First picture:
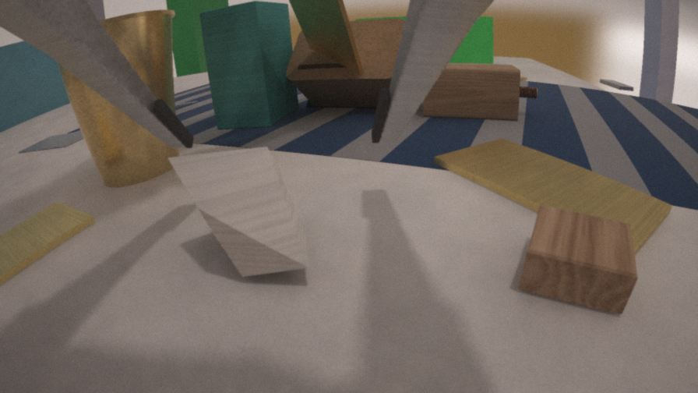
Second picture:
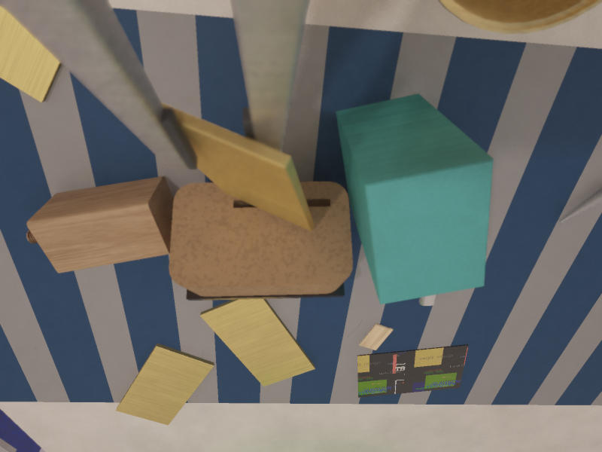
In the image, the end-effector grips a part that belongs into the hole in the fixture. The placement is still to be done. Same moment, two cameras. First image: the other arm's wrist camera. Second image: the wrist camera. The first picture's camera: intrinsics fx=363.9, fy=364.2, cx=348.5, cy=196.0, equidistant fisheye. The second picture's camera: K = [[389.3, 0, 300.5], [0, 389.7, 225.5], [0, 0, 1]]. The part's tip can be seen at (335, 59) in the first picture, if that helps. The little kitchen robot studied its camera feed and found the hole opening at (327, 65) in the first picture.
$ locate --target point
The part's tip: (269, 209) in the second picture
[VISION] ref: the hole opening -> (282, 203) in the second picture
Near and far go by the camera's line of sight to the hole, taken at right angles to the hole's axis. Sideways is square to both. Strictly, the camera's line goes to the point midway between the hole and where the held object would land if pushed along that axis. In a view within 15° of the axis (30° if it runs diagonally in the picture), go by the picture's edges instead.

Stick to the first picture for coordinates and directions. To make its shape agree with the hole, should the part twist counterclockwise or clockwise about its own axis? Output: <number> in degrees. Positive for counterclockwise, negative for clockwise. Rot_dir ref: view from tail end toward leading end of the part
27
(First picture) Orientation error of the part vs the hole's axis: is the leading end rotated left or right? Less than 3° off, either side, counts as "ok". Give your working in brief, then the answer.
Leading end at (335, 59)
30 mm back along its center line: (324, 28)
If it were straight, that would be at (316, 32)
The difference has a component of 8.3 px right
At about 1.66 px/mm, that's 8.3 / 1.66 = 5.0 mm
Its tail end leans asin(5.0 / 30) = 10° that way, so its leading end points left
=> Left
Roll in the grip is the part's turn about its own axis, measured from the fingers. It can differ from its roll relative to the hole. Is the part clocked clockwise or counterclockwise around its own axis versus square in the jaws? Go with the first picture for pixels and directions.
Clockwise
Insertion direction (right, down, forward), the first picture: [0.35, 0.26, 0.90]
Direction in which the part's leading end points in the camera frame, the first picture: [0.20, 0.34, 0.92]
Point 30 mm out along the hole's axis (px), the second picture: (281, 178)
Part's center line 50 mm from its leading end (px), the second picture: (243, 177)
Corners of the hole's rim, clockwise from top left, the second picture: (233, 200), (330, 198), (330, 206), (233, 207)
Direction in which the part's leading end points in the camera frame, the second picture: [0.09, 0.18, 0.98]
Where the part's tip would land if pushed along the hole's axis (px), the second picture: (269, 210)
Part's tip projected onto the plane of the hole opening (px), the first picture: (336, 61)
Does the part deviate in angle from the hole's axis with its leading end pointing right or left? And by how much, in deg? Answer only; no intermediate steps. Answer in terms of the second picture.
Right, 8°
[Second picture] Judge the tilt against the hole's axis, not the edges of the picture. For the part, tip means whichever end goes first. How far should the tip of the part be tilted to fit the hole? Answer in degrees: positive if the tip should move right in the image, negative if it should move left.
-8°
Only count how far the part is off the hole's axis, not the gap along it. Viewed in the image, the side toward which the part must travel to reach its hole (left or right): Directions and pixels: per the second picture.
Right
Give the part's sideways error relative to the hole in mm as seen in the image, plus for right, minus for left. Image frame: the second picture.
-6.4 mm
